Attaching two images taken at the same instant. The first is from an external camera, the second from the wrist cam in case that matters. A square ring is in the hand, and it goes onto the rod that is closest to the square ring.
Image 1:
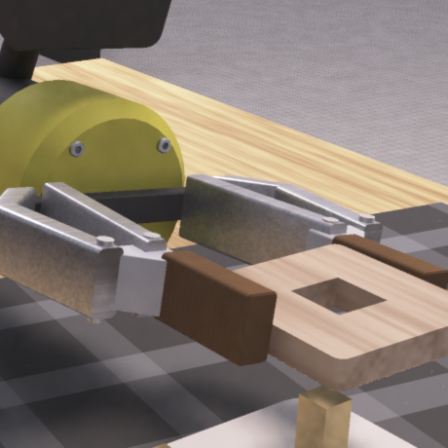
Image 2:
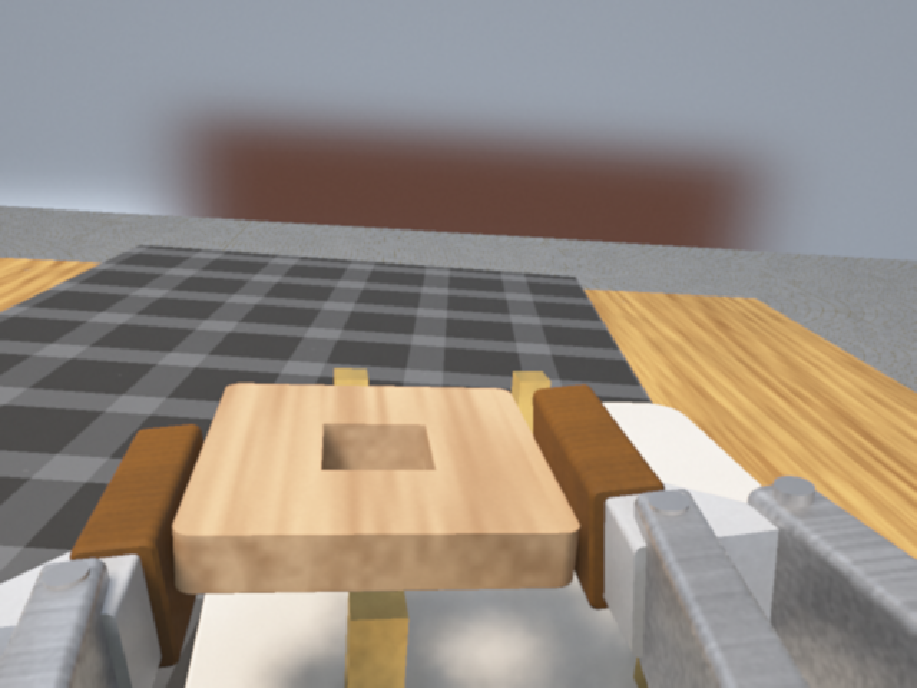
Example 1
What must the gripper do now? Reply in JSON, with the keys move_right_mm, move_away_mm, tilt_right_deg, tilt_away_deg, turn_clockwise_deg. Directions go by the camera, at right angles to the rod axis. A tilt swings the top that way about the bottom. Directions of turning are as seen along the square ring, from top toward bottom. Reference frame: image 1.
{"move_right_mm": -0.8, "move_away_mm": -1.1, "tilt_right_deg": 0, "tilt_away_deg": 0, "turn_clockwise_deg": -2}
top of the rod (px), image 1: [325, 396]
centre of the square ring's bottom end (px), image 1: [335, 325]
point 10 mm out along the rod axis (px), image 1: [328, 361]
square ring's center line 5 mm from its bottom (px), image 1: [337, 307]
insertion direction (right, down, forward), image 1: [0.01, 0.95, 0.32]
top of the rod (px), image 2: [377, 601]
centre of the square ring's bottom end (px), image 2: [374, 494]
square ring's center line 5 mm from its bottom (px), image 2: [375, 465]
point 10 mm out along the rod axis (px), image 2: [380, 548]
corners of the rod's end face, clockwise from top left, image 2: [348, 585], [403, 583], [409, 618], [350, 620]
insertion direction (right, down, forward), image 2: [-0.07, 0.95, 0.30]
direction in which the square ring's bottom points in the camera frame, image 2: [-0.07, 0.95, 0.30]
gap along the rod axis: 19.7 mm
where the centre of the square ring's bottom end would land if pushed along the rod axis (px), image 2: [369, 602]
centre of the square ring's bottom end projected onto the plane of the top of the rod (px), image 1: [329, 394]
